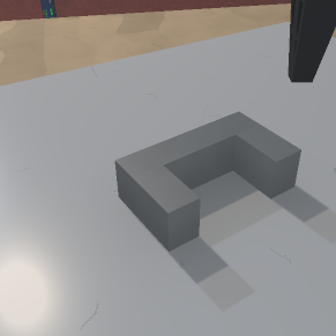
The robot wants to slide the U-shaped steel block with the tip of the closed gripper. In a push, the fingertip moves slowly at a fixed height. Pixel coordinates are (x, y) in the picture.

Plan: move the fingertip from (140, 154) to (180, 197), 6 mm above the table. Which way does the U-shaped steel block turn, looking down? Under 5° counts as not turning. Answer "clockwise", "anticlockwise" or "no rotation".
anticlockwise
